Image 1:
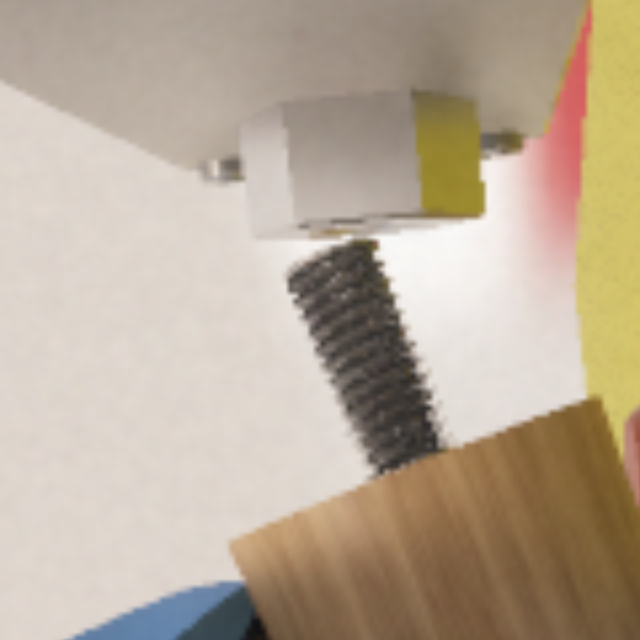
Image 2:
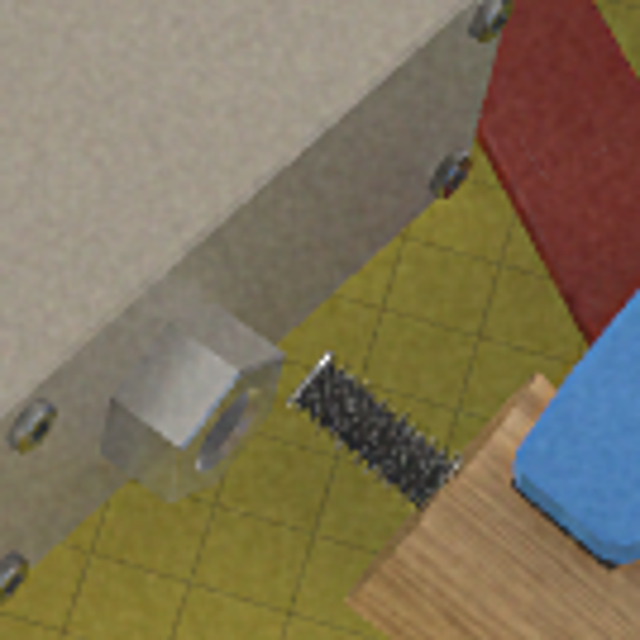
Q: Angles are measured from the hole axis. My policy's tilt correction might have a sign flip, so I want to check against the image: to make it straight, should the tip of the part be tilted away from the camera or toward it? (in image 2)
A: The tip should be tilted away from the camera.
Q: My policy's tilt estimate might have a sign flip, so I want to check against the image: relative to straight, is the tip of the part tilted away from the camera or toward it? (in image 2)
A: The tip is tilted toward the camera.
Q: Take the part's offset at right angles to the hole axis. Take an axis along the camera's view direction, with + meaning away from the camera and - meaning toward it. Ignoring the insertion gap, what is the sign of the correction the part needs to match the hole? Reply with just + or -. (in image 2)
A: -
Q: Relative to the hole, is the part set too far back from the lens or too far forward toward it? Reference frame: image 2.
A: Too far back from the lens, 3.1 mm.
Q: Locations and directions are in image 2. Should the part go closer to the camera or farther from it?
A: Closer
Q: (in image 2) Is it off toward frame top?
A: Yes
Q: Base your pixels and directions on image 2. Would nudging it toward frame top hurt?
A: Yes
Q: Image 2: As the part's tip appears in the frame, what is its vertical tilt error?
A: Tip tilted up
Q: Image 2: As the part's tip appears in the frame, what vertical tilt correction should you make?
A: Tip tilted down
